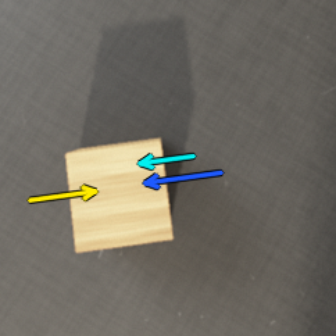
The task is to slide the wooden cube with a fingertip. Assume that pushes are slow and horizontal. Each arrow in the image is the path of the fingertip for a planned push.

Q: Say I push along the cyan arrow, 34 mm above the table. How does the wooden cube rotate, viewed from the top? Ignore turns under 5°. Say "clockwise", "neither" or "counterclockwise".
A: counterclockwise
